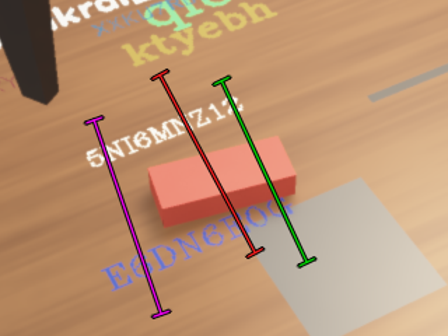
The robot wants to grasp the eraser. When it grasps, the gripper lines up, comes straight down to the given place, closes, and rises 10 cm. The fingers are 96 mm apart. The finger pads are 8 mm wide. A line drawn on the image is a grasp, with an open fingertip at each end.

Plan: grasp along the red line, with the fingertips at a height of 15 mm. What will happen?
The fingers miss it, and close on air.
